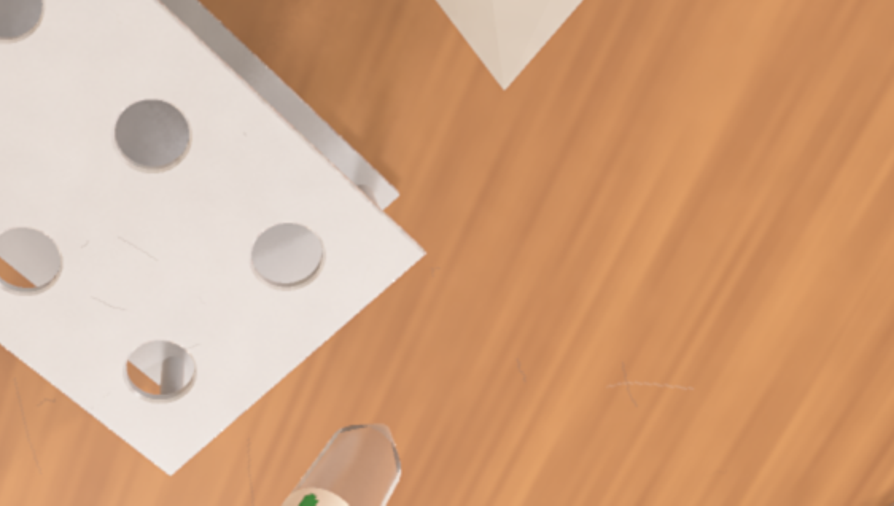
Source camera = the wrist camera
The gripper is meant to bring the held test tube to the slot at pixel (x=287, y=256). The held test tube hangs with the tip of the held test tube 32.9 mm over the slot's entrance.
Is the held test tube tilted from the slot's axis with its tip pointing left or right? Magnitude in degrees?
Right, 22 degrees

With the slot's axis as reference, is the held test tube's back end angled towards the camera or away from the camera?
Towards

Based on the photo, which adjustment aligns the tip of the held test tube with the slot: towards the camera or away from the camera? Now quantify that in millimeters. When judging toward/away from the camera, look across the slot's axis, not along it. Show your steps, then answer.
Tip at [381, 432], slot at [287, 256]
Gap along the axis ≈ 32.9 mm
Pushed straight in, it lands at [352, 320]
Its miss has a component of 76.3 px away from the camera
Scale that way ≈ 4.85 px/mm
Offset = 76.3 / 4.85 = 15.7 mm
Final answer: Towards, 15.7 mm

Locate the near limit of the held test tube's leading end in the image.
[380, 423]

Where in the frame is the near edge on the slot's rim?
[280, 225]

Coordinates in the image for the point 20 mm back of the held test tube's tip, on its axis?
[342, 494]

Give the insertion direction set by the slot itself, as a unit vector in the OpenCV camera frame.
[-0.03, -0.34, 0.94]

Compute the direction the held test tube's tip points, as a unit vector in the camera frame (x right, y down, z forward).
[0.39, -0.15, 0.91]
